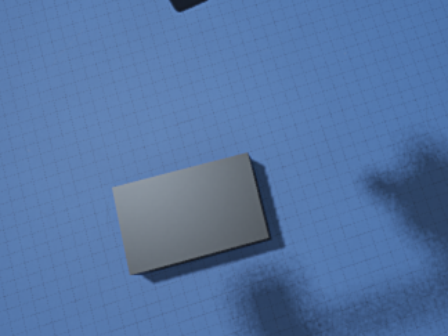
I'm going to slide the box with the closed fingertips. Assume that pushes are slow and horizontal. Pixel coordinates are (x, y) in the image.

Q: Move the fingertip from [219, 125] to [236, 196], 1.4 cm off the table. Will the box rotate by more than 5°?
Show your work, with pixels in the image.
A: In the image, it goes mostly down.
The center of mass is at [193, 214].
The push's line passes right of the center of mass.
Pushing down, right of the center of mass, turns it clockwise.
Answer: Yes
